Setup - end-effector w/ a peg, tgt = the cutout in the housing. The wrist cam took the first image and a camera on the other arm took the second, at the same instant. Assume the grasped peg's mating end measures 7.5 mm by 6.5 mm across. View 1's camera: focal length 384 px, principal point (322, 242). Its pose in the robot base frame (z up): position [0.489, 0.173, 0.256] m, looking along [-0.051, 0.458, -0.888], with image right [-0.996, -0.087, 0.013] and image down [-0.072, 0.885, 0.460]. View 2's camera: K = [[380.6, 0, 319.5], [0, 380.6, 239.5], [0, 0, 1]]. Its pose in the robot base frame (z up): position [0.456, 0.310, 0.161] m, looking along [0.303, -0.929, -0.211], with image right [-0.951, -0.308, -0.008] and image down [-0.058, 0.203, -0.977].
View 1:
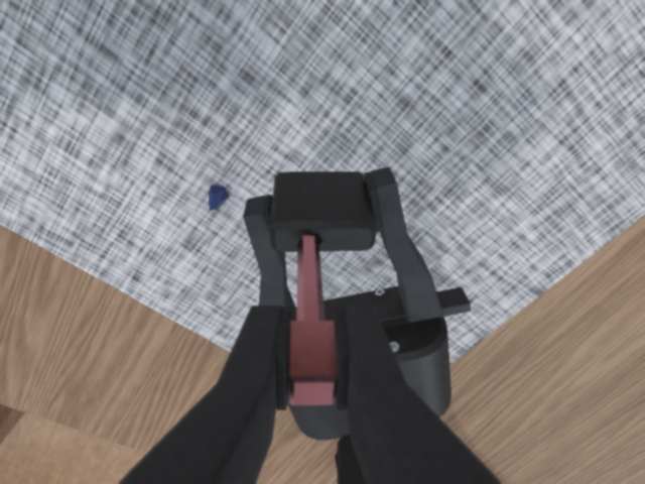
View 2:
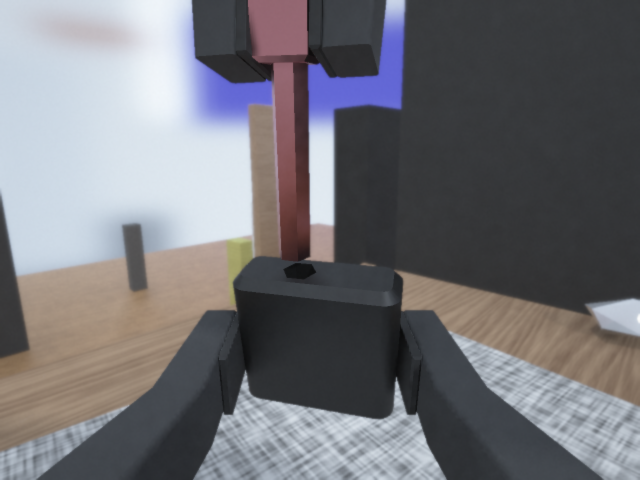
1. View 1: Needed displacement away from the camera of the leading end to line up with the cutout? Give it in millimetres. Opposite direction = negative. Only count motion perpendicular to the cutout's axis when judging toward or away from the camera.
1.5
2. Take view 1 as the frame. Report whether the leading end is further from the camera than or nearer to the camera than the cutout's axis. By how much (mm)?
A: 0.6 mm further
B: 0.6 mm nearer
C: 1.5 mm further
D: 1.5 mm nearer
D
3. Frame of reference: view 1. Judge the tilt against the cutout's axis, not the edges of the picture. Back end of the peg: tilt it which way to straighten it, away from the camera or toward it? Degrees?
Away from the camera, 5°
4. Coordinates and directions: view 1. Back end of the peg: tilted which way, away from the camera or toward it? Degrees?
Toward the camera, 5°
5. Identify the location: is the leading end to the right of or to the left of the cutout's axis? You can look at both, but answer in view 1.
left
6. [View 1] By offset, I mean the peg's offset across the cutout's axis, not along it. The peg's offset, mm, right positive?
-1.4 mm
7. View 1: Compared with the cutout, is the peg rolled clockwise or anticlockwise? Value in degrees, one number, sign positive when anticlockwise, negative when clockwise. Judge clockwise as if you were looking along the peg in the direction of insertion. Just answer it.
-2
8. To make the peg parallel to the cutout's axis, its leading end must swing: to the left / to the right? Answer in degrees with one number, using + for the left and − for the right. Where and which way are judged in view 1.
0
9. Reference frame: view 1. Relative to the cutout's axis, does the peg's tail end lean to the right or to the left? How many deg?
0 degrees
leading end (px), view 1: (308, 243)
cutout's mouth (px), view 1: (312, 240)
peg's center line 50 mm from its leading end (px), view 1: (312, 368)
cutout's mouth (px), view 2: (299, 270)
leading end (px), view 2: (294, 255)
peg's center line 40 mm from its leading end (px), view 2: (289, 58)
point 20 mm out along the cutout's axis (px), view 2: (294, 184)
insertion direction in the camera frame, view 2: [0.03, 0.90, 0.44]
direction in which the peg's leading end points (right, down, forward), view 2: [0.00, 0.94, 0.35]
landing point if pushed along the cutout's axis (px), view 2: (295, 267)
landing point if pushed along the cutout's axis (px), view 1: (308, 237)
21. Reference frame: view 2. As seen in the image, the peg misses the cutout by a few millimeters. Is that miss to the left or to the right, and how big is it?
To the left, 0.9 mm
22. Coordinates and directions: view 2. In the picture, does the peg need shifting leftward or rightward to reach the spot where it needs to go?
It needs shifting rightward.
